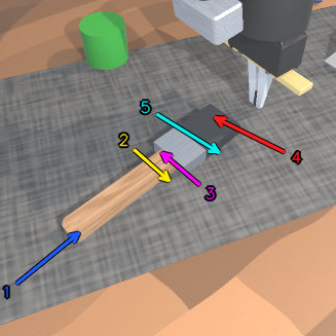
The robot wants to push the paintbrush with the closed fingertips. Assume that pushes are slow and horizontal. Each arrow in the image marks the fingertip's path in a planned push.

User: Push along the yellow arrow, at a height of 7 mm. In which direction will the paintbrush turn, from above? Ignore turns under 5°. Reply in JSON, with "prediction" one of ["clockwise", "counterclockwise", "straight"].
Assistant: {"prediction": "counterclockwise"}
